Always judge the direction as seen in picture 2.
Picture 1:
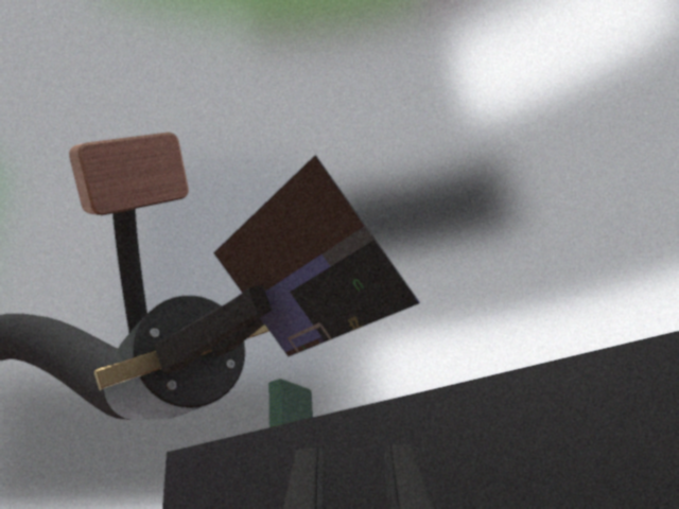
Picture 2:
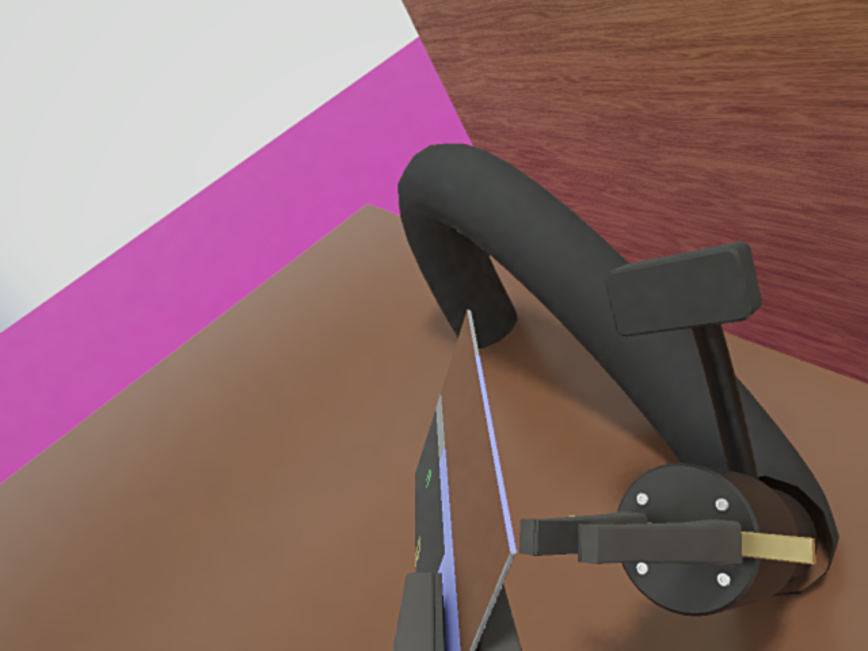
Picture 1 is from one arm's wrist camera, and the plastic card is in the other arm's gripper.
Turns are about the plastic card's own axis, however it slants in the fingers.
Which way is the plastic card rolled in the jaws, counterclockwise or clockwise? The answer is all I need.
clockwise

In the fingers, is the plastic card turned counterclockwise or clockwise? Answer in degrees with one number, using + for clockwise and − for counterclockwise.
18
